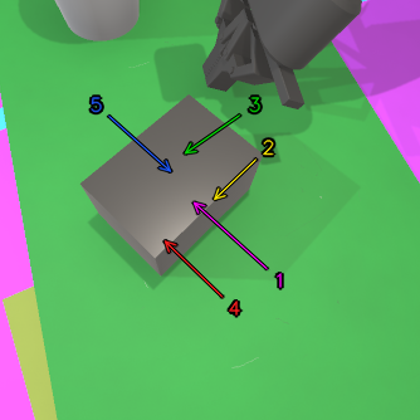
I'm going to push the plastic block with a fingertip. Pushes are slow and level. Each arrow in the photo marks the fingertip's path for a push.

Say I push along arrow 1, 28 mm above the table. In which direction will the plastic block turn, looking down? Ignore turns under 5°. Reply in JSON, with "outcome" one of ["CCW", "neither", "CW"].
{"outcome": "neither"}
